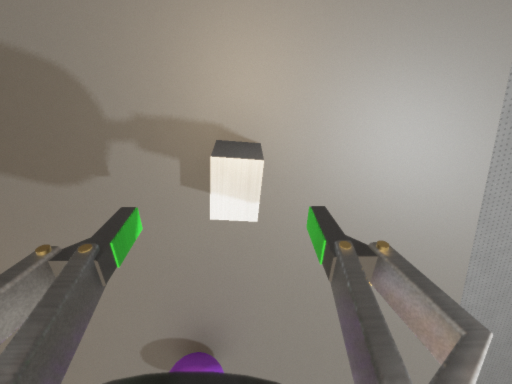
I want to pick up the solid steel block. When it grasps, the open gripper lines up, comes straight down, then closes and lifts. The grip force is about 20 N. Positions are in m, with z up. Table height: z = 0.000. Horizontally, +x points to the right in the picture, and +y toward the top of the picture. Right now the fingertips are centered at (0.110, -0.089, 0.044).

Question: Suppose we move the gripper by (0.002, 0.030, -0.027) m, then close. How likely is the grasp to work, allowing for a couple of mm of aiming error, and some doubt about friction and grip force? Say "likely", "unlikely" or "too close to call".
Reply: likely

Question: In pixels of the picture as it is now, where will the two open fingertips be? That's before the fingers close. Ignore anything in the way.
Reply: (150, 145) and (305, 146)

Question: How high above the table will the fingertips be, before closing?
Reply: 0.017 m

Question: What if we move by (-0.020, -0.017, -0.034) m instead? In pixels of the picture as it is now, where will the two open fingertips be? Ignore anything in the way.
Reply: (133, 212) and (263, 211)

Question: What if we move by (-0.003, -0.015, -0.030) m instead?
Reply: (156, 211) and (290, 210)

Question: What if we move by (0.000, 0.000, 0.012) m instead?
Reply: (131, 231) and (312, 230)
